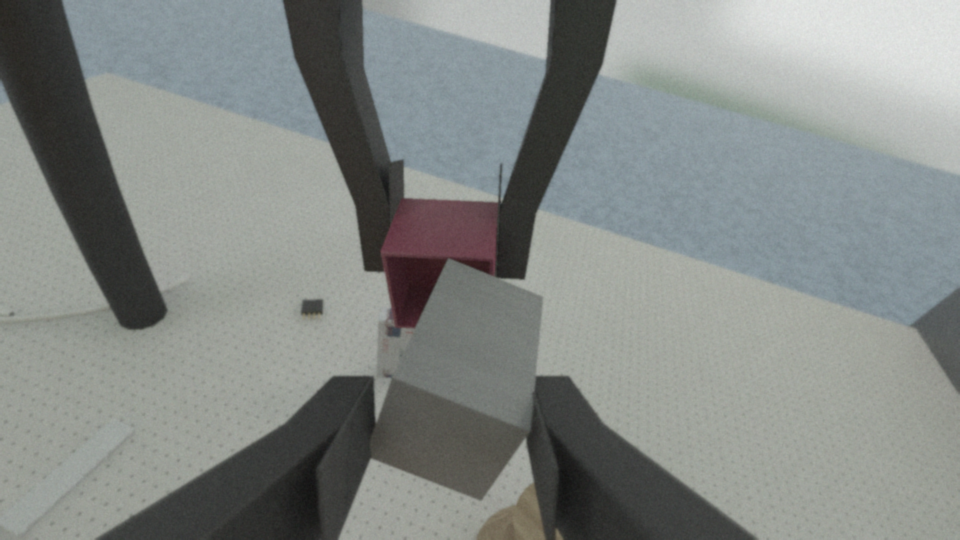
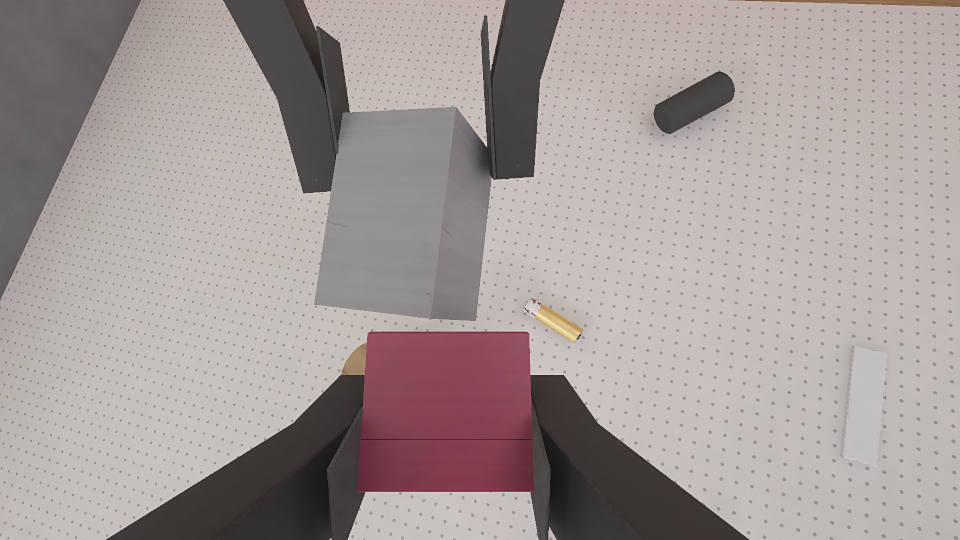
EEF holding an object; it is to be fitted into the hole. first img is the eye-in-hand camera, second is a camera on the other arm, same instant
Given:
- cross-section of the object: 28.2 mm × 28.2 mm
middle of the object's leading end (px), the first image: (479, 313)
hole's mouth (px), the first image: (440, 296)
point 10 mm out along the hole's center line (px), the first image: (435, 320)
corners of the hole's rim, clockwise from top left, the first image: (385, 256), (489, 261), (487, 331), (397, 326)
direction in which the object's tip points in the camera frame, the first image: [0.18, -0.52, 0.83]
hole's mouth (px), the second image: (452, 338)
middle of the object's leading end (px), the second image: (401, 313)
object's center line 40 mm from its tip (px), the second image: (422, 153)
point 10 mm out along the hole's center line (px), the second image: (453, 296)
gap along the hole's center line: 6.0 mm
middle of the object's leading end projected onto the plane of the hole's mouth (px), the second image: (400, 338)
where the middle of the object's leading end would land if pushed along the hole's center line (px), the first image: (480, 299)
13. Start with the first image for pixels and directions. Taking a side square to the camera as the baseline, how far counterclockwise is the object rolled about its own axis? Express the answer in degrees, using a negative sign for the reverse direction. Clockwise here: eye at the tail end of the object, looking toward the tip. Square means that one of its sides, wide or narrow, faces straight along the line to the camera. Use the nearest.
-6.5
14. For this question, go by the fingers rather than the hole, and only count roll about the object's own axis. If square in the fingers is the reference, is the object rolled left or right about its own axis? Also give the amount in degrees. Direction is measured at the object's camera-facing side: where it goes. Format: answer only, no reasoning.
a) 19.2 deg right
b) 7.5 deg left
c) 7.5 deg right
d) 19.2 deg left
a
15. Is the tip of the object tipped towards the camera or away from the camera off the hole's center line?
away
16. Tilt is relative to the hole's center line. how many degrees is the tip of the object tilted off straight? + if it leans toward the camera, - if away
-7.7°
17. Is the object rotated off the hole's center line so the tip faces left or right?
right
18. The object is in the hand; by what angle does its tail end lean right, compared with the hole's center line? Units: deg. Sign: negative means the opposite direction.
-7.4
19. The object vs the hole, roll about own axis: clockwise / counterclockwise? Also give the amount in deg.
clockwise, 18.1 deg
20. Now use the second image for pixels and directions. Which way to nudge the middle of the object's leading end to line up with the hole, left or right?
right
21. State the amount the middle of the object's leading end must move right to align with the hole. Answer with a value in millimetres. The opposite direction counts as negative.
12.3
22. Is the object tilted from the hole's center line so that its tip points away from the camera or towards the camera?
away
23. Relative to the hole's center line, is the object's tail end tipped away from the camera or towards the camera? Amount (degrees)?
towards, 9.3 deg
